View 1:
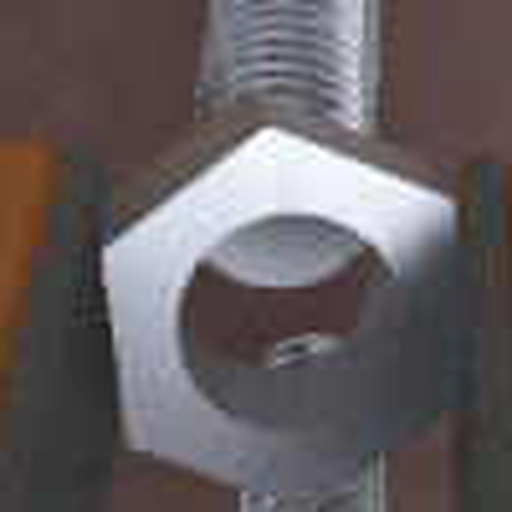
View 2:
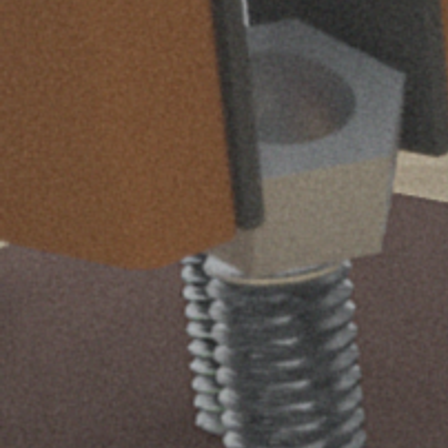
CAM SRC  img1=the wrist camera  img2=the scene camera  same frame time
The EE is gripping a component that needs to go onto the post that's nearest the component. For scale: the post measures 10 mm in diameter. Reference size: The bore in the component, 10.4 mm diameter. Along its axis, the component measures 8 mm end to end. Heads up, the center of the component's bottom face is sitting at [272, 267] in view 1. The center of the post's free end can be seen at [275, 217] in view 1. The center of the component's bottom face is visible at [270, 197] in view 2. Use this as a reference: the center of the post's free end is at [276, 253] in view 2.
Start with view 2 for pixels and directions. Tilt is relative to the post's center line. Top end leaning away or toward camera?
toward

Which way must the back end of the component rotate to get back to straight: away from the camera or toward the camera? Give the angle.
Away from the camera, 21°

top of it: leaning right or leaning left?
right

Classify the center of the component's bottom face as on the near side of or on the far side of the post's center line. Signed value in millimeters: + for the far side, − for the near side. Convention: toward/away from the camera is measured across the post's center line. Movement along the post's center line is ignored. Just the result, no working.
0.0

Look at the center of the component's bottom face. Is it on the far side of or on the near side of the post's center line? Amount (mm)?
0.0 mm
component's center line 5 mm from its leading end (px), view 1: [282, 299]
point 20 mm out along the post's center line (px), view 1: [250, 499]
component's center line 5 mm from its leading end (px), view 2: [274, 139]
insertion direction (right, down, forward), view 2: [0.02, 0.93, 0.38]
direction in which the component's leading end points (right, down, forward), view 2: [-0.19, 0.74, 0.65]
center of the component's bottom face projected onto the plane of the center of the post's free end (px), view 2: [276, 253]
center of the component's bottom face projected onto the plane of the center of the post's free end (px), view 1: [276, 218]

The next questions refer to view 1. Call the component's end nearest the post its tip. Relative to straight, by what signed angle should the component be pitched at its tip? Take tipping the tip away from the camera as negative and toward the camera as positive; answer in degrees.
+21°

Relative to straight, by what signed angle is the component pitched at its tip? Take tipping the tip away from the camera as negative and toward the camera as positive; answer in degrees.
-21°
